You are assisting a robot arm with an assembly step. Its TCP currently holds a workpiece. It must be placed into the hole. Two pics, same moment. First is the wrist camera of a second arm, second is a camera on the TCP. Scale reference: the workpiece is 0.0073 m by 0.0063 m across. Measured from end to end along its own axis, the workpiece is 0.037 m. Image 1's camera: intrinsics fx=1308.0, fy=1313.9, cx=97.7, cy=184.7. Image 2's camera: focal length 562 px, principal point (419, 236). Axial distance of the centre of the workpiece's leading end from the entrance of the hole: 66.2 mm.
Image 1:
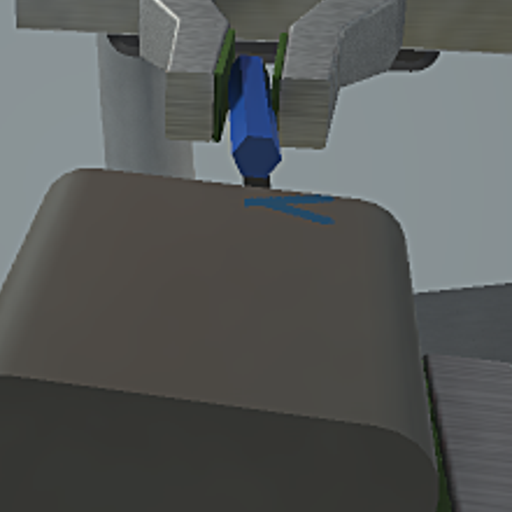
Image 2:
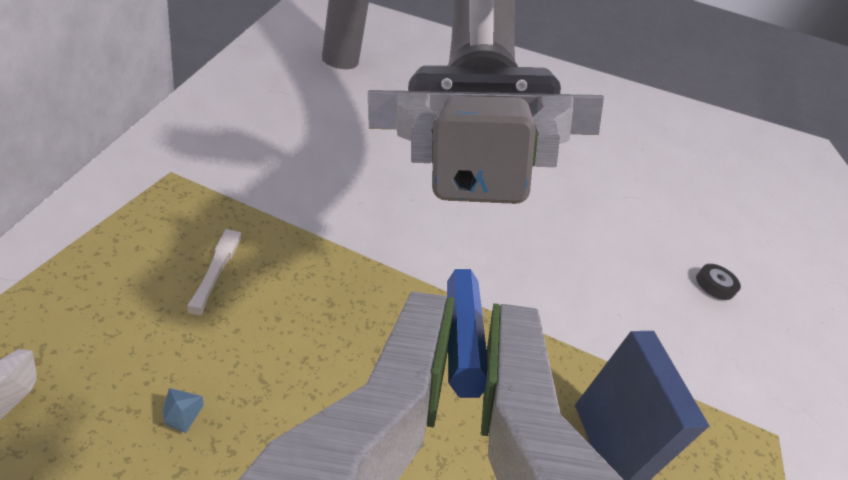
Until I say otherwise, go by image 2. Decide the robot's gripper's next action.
Swing the workpiece's rear end 4.7° left, pivoting on its tip. Shift the workpiece 3.3 mm left and 2.8 mm to the near side. Then push it straight in.
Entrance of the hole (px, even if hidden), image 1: (261, 387)
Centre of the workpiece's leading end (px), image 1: (256, 157)
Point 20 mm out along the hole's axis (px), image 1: (269, 290)
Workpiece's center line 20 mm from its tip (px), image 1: (251, 108)
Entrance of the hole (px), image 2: (464, 180)
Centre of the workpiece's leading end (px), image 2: (462, 281)
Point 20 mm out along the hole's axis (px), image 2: (461, 200)
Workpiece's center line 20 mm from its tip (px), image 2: (465, 328)
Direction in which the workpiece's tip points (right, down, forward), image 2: [0.04, -0.40, 0.92]
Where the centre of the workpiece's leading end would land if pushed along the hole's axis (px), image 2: (473, 189)
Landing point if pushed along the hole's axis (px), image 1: (227, 409)
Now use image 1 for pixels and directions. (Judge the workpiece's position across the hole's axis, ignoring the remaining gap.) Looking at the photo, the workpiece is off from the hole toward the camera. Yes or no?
No
